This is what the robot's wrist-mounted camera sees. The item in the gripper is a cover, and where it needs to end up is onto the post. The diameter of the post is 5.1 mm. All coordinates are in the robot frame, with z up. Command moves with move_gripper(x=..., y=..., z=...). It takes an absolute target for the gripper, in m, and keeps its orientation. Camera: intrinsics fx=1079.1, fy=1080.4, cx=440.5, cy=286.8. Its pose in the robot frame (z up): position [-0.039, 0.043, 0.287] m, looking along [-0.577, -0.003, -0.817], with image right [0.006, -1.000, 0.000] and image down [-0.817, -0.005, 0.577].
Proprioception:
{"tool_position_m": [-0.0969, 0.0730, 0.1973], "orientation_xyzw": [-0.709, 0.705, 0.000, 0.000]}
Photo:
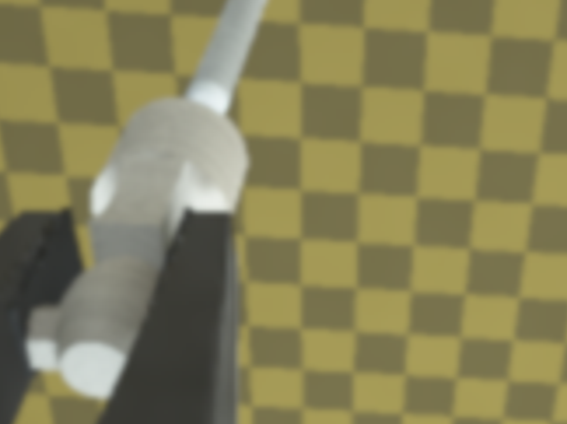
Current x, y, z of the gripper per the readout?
[-0.0969, 0.0730, 0.1973]
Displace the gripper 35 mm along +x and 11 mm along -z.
move_gripper(x=-0.0619, y=0.0730, z=0.1863)
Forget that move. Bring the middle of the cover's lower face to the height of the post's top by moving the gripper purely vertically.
move_gripper(x=-0.0969, y=0.0730, z=0.1843)
